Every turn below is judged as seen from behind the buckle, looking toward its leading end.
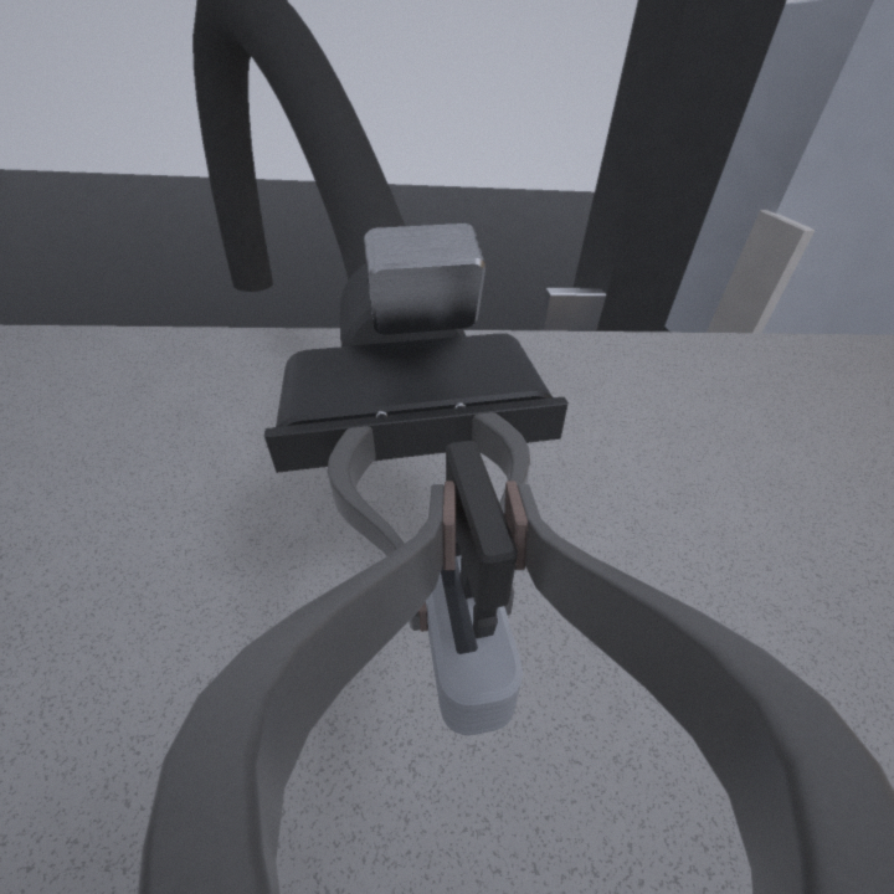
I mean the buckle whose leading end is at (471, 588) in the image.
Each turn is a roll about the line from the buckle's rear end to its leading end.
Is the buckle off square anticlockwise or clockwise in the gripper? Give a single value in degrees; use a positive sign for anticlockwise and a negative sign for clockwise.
13
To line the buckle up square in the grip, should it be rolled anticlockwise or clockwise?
Clockwise
